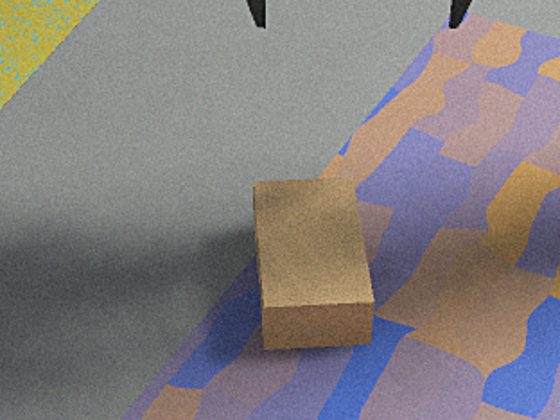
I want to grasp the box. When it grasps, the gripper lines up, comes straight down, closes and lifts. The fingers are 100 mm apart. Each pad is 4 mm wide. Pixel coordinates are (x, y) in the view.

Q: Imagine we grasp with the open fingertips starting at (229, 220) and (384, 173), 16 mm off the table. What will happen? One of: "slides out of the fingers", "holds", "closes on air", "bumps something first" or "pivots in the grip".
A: slides out of the fingers
